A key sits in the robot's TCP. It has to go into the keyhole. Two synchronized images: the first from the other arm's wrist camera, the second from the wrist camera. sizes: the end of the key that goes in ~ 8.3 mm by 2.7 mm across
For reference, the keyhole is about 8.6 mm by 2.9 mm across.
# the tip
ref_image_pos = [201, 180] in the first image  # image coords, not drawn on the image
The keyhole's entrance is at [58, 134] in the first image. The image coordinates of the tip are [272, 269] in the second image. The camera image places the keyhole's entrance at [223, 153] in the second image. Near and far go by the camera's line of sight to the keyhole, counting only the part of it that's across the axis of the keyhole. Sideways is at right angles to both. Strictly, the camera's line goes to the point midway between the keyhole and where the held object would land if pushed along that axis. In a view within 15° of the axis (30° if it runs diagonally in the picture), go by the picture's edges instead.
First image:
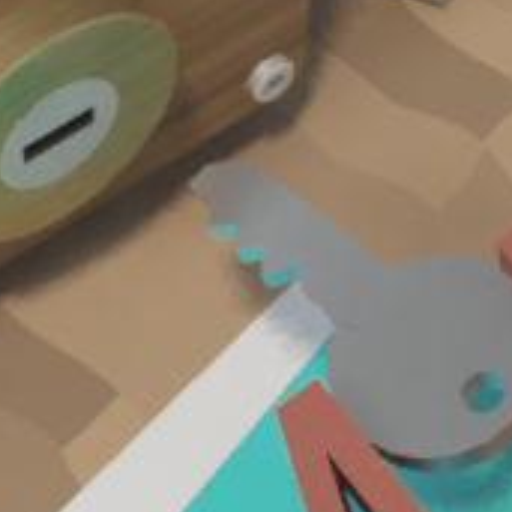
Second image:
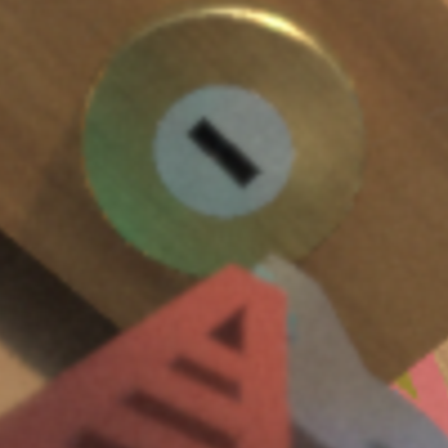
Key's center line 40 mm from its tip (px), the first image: [501, 412]
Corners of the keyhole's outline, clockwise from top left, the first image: [22, 147], [93, 104], [94, 122], [23, 164]
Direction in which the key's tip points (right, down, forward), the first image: [-0.67, -0.58, 0.47]
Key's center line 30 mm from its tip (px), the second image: [345, 420]
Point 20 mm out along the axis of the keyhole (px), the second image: [220, 235]
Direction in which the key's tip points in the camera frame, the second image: [-0.25, -0.49, 0.83]
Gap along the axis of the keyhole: 11.6 mm
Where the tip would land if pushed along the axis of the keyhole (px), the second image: [270, 220]
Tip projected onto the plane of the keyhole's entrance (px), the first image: [131, 102]

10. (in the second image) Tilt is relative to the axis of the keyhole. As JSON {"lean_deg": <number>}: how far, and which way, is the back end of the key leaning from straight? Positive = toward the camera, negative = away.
{"lean_deg": 2}

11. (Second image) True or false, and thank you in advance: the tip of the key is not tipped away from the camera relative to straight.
False

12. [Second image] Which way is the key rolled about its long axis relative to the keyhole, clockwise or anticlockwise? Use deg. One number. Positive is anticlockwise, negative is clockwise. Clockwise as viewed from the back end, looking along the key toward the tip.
16

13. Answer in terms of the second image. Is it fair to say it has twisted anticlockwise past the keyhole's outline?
Yes

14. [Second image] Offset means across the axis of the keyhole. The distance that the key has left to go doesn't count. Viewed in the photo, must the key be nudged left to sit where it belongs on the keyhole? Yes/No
Yes

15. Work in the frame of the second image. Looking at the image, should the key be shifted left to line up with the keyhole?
Yes

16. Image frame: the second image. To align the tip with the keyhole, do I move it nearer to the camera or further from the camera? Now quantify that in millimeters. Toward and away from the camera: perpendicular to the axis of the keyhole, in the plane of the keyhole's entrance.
Nearer, 7.6 mm
